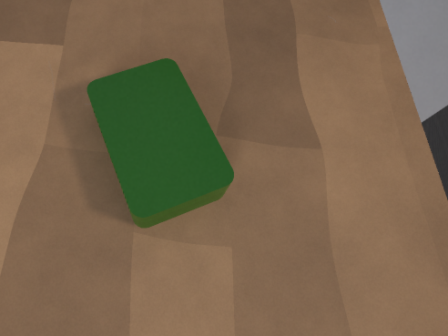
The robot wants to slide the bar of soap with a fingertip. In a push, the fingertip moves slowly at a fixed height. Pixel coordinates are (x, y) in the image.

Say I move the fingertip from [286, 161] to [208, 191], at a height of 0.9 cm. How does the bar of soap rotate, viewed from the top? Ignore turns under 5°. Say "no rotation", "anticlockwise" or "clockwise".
clockwise
